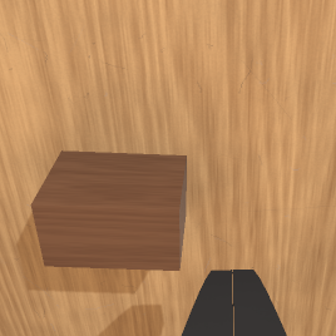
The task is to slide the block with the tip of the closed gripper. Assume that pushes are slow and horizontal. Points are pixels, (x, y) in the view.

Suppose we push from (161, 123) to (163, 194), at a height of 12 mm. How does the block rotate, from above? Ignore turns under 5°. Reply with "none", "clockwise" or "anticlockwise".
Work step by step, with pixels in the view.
In the view, it goes mostly down.
The center of mass is at (118, 208). Projected to the push's height, it's at (121, 198).
The push's line passes right of the center of mass.
Pushing down, right of the center of mass, turns it clockwise.
Answer: clockwise
